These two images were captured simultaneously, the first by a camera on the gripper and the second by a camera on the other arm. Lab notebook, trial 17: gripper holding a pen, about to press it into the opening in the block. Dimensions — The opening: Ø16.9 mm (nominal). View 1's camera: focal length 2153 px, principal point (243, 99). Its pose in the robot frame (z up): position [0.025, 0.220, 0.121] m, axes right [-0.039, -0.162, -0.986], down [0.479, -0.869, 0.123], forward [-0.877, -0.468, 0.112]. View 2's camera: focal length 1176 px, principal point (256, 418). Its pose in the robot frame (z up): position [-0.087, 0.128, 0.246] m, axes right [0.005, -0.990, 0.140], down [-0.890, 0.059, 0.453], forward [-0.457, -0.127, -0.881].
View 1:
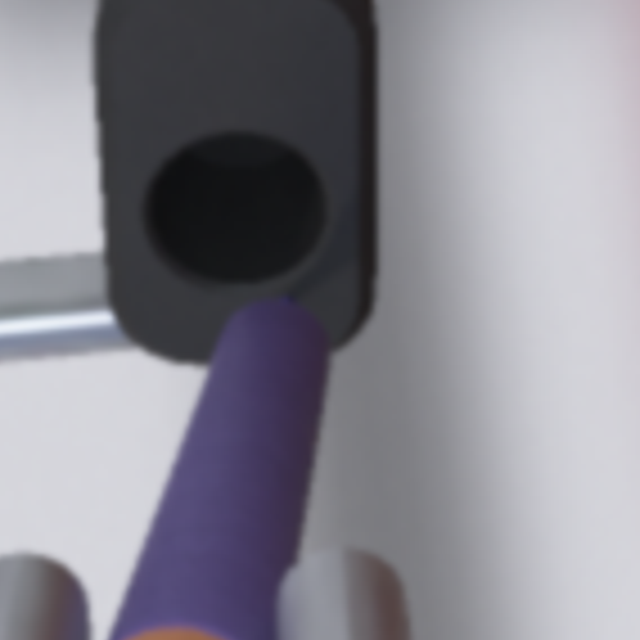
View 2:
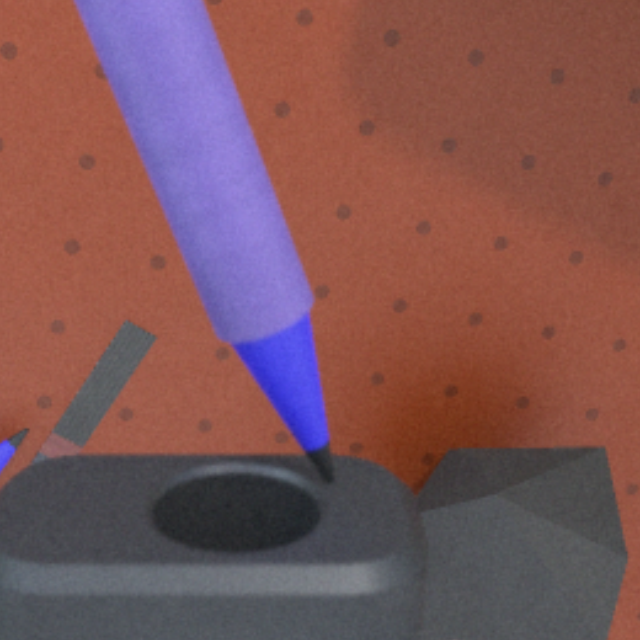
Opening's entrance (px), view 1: (238, 214)
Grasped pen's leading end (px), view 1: (289, 301)
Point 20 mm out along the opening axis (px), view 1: (237, 335)
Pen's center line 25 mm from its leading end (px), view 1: (270, 370)
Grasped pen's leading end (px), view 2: (330, 480)
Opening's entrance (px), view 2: (236, 505)
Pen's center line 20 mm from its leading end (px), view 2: (264, 315)
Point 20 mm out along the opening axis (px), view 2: (234, 317)
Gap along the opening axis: 0.3 mm
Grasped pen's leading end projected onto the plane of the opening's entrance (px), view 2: (330, 483)
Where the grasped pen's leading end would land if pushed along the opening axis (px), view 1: (289, 299)

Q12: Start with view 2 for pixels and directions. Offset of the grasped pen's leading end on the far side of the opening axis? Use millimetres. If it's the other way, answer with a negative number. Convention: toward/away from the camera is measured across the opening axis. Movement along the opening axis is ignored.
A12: +4.9

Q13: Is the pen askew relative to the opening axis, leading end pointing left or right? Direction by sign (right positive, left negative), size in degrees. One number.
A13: +20.0

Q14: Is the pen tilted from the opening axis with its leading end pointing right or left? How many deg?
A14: 20.0° right

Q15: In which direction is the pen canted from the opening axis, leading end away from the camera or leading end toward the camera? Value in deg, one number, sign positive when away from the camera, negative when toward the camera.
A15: +5.1

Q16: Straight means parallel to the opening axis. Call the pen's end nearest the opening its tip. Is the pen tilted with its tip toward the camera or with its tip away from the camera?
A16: It's tilted 5.1° with its tip away from the camera.
